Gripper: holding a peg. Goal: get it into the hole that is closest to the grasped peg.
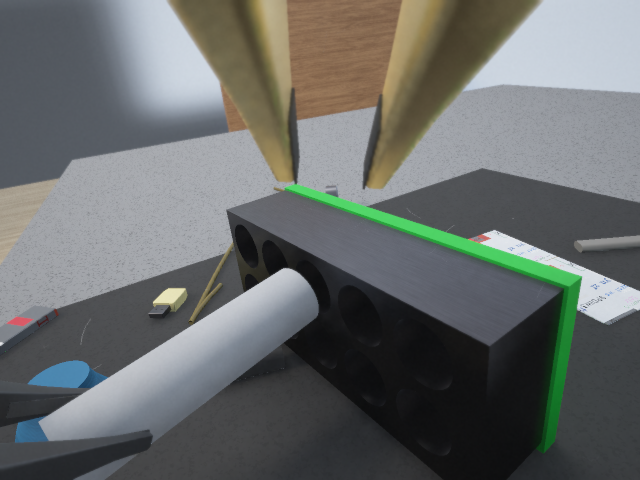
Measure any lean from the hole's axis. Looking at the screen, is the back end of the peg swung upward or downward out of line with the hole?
downward
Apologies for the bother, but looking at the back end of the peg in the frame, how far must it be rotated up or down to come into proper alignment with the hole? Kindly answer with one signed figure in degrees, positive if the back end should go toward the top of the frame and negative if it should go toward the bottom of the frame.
+8°
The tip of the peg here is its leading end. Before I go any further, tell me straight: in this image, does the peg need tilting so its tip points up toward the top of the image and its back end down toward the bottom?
No
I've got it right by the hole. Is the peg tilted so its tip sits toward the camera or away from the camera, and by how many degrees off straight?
Tip away from the camera, 6°
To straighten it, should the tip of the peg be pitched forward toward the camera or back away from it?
The tip should be pitched forward toward the camera.
